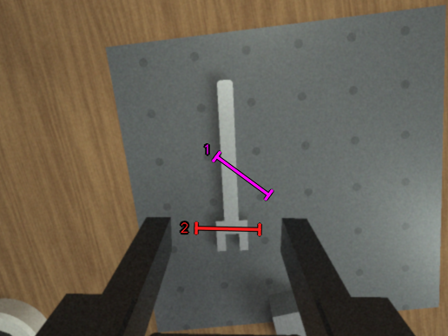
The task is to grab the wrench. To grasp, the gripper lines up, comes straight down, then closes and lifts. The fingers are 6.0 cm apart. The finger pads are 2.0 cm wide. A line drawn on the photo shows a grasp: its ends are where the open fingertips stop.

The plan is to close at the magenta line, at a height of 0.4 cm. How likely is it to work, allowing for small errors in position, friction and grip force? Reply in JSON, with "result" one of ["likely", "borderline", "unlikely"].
{"result": "unlikely"}
